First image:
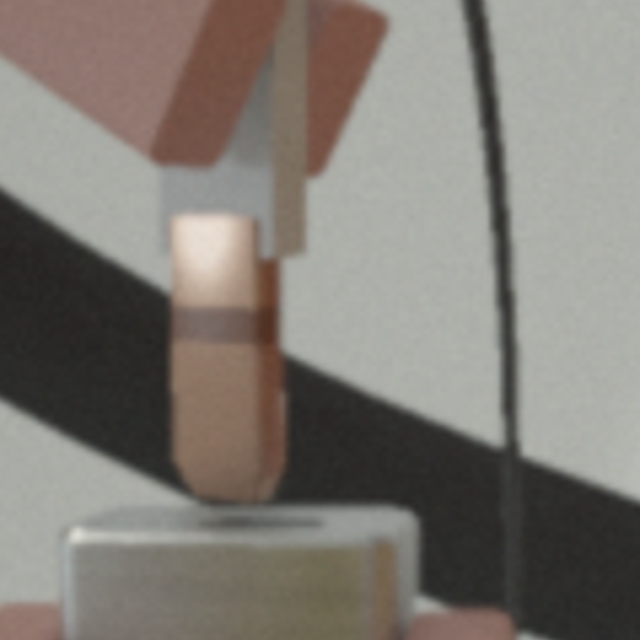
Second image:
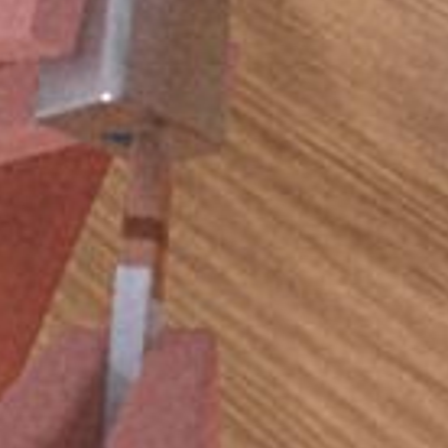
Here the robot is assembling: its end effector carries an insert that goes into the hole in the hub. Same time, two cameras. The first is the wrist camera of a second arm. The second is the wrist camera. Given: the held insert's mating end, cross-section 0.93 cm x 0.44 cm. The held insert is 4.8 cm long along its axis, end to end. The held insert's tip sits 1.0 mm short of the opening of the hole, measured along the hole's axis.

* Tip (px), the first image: [236, 496]
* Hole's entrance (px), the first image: [264, 522]
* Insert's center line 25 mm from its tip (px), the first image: [230, 172]
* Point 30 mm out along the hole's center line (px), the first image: [263, 110]
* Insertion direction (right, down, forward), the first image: [0.00, 1.00, 0.06]
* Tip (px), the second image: [157, 132]
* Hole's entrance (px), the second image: [135, 142]
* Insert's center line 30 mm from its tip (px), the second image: [135, 368]
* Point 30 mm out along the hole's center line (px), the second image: [125, 365]
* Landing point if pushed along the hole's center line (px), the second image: [157, 124]
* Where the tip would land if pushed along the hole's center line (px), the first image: [236, 509]
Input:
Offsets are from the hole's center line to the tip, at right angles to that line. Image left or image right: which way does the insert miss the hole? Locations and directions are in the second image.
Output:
Image right
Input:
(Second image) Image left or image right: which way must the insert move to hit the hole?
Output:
Image left
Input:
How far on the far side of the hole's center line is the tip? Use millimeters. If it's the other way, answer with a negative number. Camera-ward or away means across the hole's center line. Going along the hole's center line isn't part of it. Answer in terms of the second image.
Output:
-7
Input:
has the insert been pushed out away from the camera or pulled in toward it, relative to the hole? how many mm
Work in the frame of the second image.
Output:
pulled in toward the camera, 7 mm
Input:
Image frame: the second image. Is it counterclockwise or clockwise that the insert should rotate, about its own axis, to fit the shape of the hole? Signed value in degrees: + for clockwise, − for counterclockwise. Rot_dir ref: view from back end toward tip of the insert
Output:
-29
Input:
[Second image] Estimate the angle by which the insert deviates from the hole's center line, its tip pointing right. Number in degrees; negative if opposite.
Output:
3
